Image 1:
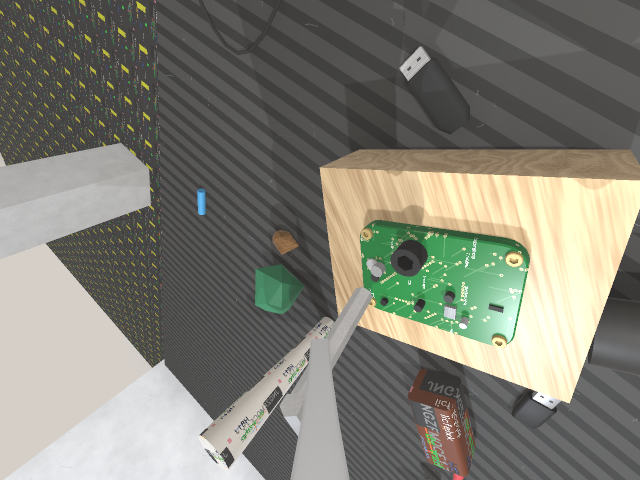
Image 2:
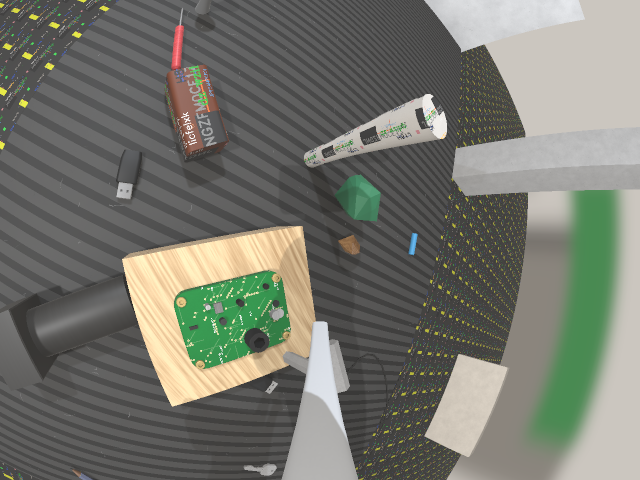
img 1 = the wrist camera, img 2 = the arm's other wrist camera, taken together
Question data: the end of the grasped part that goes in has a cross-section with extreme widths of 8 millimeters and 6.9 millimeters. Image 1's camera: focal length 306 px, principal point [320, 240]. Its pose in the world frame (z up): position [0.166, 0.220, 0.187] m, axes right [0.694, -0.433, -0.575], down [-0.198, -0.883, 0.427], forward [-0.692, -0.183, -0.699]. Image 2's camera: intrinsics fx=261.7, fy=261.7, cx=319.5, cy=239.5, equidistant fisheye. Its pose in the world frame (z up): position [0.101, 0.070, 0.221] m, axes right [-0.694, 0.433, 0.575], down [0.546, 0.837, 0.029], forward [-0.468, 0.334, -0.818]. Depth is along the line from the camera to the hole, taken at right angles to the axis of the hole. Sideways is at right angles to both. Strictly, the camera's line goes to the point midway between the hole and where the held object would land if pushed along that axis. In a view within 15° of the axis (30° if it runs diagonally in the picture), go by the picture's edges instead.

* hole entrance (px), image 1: [404, 263]
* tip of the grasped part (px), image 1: [364, 292]
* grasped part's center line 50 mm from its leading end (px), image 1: [300, 401]
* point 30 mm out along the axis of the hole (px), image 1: [377, 298]
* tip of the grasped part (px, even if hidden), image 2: [288, 356]
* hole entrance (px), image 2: [259, 342]
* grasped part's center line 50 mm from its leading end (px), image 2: [335, 379]
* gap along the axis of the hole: 29.1 mm
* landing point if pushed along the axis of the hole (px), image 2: [268, 340]
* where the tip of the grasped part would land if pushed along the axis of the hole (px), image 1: [392, 260]

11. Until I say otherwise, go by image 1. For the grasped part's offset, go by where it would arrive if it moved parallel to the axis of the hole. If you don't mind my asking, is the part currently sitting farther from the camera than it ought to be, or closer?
farther

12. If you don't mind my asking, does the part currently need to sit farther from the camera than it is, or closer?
closer

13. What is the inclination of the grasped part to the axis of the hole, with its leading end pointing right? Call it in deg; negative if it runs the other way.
-8.1

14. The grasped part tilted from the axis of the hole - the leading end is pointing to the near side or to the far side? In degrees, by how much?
near side, 9.9°

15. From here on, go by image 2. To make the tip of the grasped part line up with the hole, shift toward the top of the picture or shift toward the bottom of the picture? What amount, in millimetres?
down, 5.4 mm

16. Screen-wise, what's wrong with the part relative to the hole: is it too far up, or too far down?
It's too far up on the screen.

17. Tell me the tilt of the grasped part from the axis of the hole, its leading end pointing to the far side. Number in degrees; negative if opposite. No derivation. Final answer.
11.7

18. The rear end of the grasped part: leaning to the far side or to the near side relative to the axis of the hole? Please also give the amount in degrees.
near side, 11.7°
